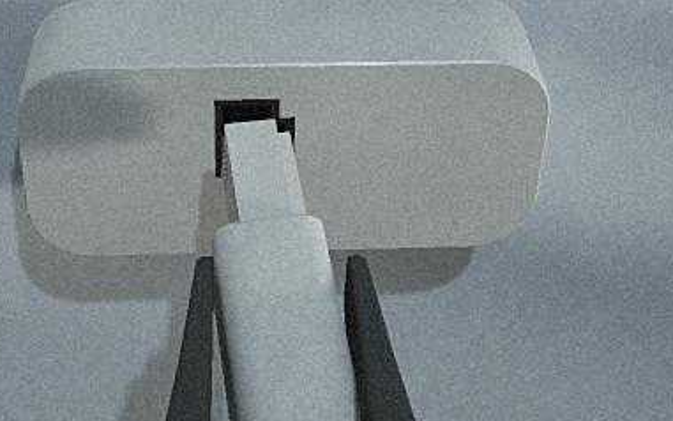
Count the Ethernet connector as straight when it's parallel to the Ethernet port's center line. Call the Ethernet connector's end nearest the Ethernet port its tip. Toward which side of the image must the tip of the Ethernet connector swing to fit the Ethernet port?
Right
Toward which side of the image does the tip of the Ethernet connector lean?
Left
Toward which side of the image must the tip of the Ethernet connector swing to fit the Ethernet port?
Right
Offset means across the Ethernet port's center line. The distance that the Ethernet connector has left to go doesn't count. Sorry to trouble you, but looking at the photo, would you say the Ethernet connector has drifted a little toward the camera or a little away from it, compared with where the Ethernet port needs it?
toward
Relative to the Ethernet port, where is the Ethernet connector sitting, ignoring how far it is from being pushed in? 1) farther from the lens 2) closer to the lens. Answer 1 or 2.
2
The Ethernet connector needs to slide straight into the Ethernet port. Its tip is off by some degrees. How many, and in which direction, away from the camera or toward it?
16 degrees, toward the camera.
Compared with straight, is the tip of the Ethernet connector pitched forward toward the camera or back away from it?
The tip is pitched forward toward the camera.
